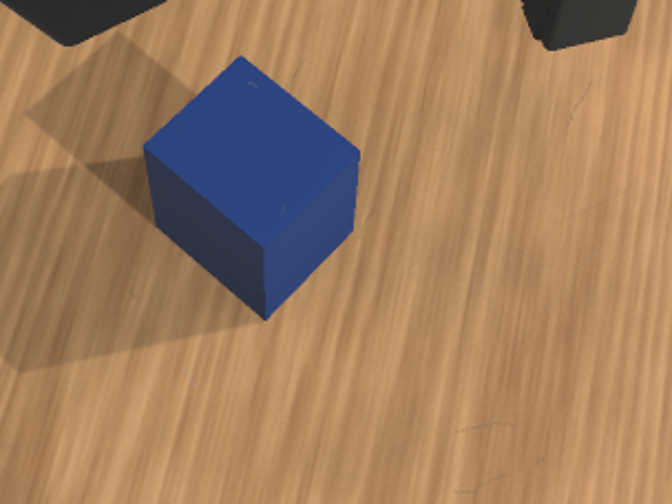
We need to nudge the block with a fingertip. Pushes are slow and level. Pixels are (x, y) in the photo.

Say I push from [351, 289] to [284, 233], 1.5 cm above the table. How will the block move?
It slides along with almost no turn.
